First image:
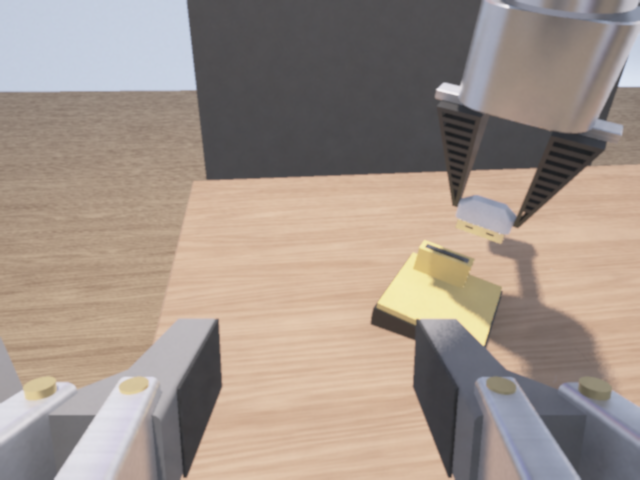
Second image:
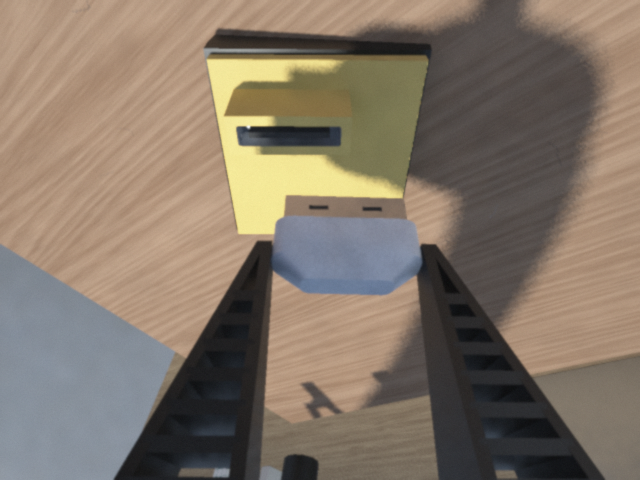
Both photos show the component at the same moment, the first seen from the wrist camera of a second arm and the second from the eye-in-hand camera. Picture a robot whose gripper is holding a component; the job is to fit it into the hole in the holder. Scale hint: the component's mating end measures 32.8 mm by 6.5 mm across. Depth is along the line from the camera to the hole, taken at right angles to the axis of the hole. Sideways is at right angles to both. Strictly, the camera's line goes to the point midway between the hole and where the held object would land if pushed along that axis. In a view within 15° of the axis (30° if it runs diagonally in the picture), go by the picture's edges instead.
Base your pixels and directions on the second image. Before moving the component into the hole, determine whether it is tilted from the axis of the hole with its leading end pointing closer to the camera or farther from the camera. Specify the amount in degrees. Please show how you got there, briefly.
If it were straight, the component would be seen about 39° from end-on
It's seen about 48° from end-on
Its tail end leans 48 - 39 = 9° farther from the camera, so its leading end points closer to the camera
So: 9° closer
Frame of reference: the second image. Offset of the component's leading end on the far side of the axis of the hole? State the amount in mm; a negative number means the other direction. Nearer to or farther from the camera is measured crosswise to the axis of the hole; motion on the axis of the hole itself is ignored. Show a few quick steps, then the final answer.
The second image: leading end at (344, 203), hole at (289, 136)
The first image: leading end at (478, 233), hole at (446, 253)
Let g be the gap along the axis, d the offset away from the second image's camera, and s the offset to the right in the second image
s ≈ 16.7 mm
In the second image it looks 16.3 mm out along the axis: 0.49 g + 0.87 d - 0.11 s = 16.3
In the first image it looks 20.0 mm out along the axis: 0.86 g - 0.5 d - 0.05 s = 20.0
Solving: g = 27.4 mm, d = 5.4 mm
So: 5.4
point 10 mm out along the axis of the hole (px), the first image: (450, 242)
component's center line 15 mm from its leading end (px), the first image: (484, 216)
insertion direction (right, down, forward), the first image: [-0.12, 0.84, 0.53]
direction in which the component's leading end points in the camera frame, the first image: [-0.03, 0.76, 0.64]
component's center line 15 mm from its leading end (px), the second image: (345, 246)
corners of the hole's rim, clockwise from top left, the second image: (235, 125), (341, 126), (340, 146), (238, 146)
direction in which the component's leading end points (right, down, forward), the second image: [0.01, -0.80, 0.61]
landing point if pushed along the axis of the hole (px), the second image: (340, 152)
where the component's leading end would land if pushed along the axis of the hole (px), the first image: (467, 264)
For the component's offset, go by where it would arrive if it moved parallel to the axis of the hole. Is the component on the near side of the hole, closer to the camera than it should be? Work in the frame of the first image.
Yes
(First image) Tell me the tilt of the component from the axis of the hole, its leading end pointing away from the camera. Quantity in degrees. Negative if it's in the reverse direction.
9
